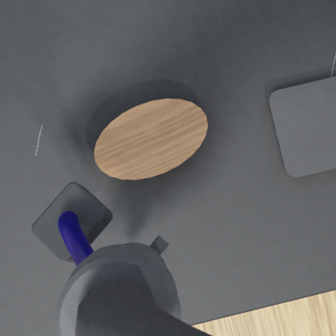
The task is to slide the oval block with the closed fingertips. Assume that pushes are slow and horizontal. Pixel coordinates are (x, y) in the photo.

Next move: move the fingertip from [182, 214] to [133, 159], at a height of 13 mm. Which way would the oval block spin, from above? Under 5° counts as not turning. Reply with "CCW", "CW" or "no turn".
CW
